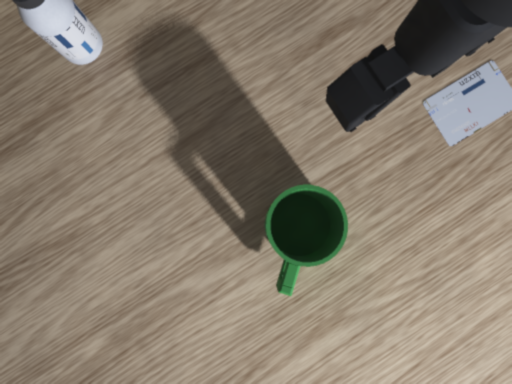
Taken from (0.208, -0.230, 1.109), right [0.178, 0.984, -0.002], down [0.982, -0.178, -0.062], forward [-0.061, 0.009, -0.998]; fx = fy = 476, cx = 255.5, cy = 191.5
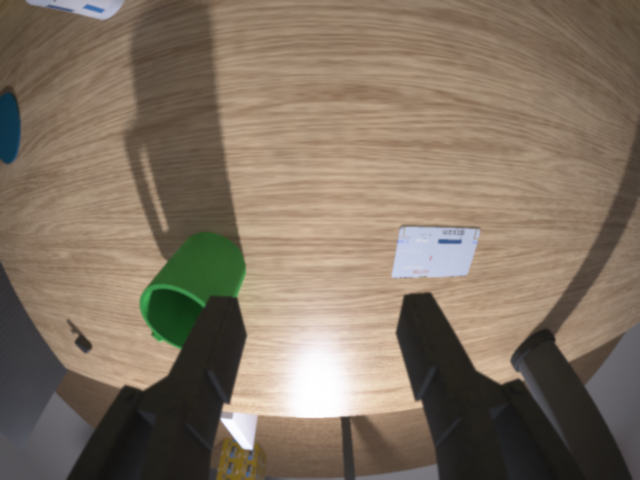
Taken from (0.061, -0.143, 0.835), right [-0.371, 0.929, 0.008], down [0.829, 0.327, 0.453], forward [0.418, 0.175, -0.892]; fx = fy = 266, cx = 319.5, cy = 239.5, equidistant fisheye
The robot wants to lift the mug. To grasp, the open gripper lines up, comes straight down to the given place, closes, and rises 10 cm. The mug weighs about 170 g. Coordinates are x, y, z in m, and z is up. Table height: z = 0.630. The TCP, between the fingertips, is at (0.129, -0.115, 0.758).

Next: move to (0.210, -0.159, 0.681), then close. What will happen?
It's held firmly, and lifts cleanly.

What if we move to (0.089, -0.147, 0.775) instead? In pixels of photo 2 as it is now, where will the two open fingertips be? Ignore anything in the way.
(154, 222) and (388, 216)

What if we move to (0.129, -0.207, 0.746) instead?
(84, 230) and (182, 225)

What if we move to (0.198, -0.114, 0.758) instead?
(223, 392) and (331, 397)

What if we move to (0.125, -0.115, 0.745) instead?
(251, 290) and (396, 288)
